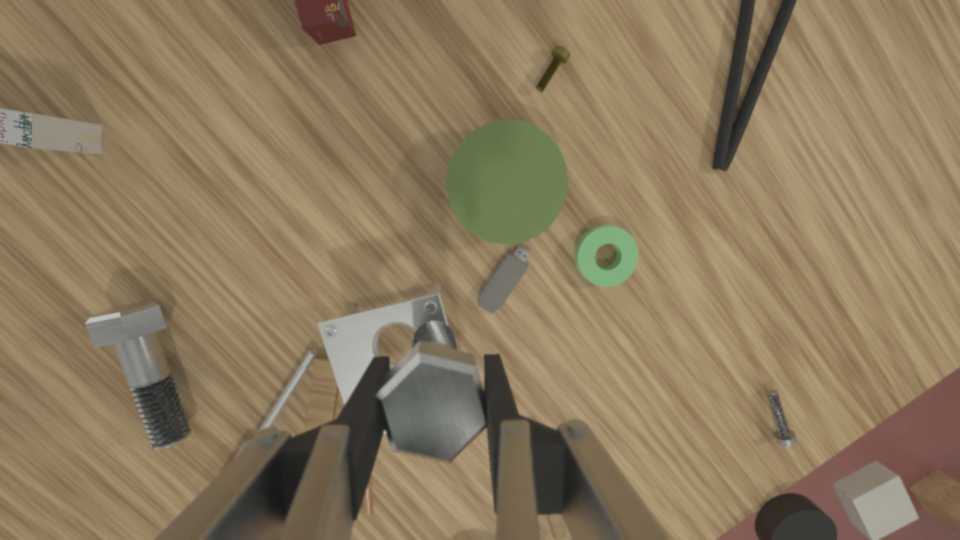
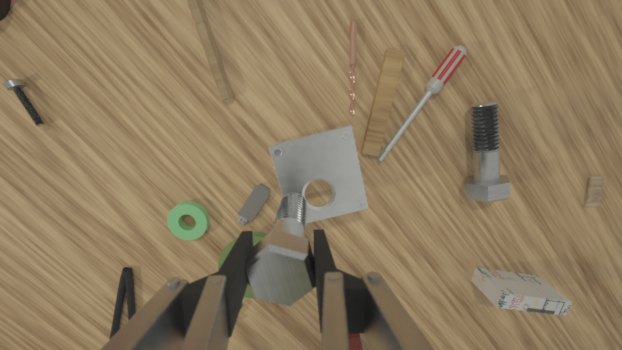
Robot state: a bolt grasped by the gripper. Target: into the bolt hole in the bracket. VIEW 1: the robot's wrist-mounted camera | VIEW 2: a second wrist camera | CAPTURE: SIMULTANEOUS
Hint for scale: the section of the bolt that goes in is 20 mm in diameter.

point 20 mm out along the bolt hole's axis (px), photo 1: x=391, y=362
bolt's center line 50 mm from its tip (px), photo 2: x=286, y=243
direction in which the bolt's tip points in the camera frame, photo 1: [-0.10, -0.11, 0.99]

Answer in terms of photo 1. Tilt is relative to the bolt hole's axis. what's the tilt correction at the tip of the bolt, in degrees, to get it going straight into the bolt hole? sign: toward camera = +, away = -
+6°

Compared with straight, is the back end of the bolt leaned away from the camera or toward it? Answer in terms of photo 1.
Toward the camera

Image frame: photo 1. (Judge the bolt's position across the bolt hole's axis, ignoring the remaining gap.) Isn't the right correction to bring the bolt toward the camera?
No

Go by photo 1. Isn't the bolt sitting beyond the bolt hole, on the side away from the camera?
No
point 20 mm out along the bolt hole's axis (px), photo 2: x=320, y=204

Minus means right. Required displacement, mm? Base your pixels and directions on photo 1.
16 mm

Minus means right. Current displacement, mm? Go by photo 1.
-16 mm
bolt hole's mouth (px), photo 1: x=397, y=346
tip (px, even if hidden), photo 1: x=434, y=340
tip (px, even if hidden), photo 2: x=293, y=204
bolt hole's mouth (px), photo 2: x=318, y=194
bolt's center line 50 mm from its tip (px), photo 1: x=434, y=377
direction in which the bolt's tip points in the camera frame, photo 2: [0.03, -0.33, 0.94]
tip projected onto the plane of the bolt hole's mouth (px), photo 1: x=435, y=335
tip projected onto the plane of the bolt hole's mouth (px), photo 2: x=294, y=201

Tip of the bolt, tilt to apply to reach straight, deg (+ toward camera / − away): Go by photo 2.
-4°

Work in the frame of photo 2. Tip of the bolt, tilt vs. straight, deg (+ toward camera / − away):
4°

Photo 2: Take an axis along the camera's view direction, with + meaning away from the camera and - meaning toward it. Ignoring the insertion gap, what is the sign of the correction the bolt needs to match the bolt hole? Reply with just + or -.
-

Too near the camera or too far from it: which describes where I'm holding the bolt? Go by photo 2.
Too far from it.
